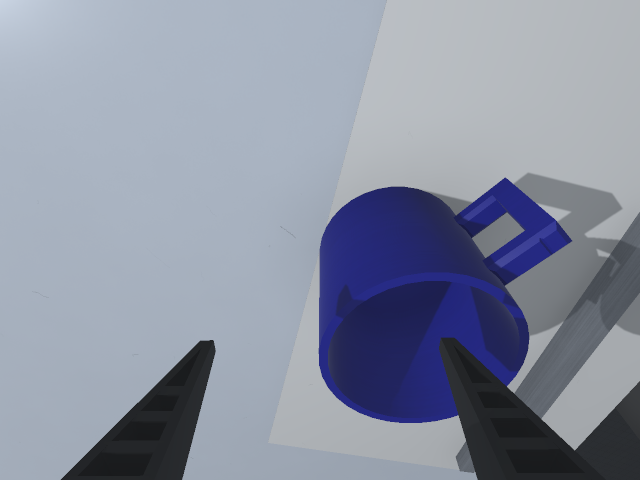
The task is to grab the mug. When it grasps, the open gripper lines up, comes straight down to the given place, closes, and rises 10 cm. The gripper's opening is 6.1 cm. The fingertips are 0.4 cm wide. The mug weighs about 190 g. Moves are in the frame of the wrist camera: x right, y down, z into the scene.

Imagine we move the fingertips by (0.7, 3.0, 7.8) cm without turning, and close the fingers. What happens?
It's held firmly, and lifts cleanly.

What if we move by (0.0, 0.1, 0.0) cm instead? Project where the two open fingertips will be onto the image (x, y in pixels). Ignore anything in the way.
(214, 348) and (439, 346)

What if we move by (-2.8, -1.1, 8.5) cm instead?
(204, 275) and (328, 274)

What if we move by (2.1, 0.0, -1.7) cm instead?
(285, 365) and (554, 362)
